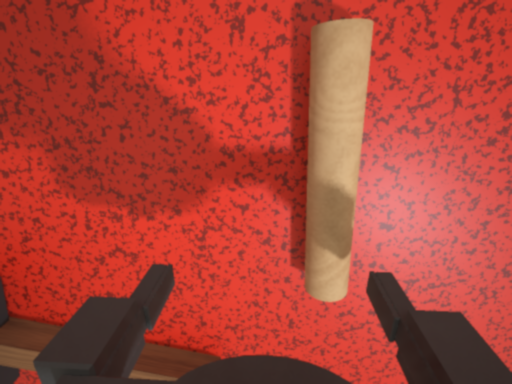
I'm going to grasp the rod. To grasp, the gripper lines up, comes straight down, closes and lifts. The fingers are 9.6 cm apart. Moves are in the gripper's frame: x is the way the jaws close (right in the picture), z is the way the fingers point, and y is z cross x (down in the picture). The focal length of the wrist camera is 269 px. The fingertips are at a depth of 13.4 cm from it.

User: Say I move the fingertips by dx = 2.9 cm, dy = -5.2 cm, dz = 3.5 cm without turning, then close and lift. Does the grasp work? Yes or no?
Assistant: Yes

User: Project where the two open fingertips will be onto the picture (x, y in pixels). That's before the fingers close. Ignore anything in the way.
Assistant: (236, 157) and (415, 160)
